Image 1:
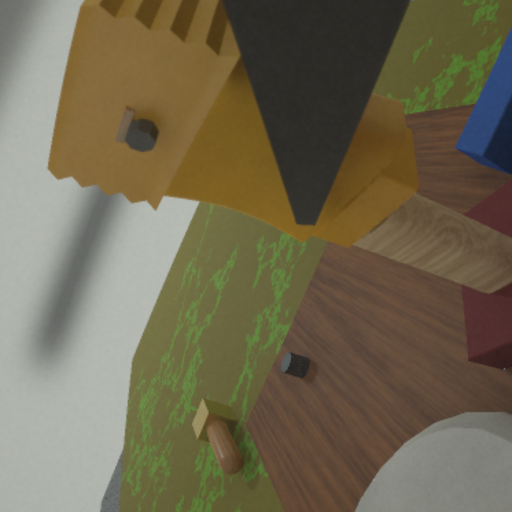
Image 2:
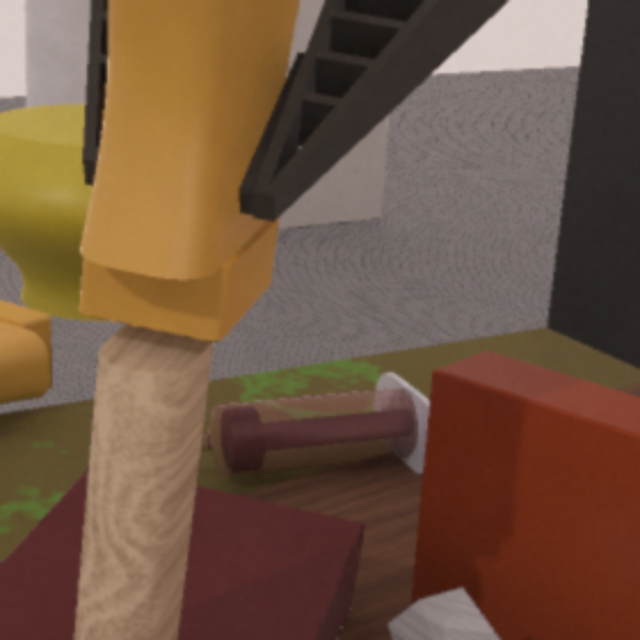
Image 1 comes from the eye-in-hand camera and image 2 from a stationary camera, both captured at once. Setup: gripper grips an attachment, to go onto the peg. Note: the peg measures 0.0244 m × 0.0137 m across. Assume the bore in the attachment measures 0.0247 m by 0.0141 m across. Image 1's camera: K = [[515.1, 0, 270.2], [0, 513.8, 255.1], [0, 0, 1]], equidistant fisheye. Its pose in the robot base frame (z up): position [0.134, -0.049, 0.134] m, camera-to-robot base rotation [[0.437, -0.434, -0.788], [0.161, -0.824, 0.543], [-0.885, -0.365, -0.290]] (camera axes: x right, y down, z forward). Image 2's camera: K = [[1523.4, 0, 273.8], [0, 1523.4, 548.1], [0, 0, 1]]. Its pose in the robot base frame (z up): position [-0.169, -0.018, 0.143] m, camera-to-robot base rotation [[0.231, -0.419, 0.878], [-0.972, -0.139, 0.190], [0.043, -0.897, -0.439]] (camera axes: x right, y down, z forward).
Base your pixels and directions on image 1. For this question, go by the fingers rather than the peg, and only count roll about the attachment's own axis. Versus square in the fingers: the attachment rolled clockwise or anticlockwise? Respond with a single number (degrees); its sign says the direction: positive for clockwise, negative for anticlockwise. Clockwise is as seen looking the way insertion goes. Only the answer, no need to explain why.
0.0
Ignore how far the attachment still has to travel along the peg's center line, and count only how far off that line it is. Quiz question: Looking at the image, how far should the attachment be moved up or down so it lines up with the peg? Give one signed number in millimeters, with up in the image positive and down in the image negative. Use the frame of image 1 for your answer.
-7.1 mm
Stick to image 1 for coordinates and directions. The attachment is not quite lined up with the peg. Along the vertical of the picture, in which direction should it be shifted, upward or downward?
Downward
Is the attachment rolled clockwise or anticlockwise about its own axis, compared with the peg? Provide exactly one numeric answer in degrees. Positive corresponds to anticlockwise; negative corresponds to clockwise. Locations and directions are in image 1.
0.0
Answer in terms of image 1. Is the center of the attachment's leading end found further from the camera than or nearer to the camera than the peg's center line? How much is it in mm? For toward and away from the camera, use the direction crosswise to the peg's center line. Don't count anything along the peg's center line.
7.2 mm nearer
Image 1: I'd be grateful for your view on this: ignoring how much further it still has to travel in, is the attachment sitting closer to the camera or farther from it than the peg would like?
closer
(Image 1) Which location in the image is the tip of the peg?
[370, 213]
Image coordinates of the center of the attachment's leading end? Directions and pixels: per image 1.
[379, 190]
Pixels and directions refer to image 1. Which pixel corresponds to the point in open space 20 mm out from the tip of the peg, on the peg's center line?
[310, 190]
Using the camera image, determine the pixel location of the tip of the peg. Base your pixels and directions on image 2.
[157, 344]
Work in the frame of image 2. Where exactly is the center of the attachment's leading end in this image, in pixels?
[179, 298]
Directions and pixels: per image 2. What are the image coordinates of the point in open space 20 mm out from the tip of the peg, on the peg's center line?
[171, 211]
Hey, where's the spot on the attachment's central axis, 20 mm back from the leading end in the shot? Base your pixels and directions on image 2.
[193, 167]
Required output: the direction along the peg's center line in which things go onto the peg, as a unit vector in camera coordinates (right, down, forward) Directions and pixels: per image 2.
[-0.13, 0.88, 0.46]
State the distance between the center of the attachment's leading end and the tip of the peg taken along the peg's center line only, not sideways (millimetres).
4.2
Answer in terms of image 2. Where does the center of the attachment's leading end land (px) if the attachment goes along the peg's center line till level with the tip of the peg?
[176, 324]
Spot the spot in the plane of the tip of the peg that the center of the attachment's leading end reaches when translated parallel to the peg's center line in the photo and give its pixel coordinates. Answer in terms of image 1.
[391, 195]
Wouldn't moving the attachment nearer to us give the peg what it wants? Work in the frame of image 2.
Yes
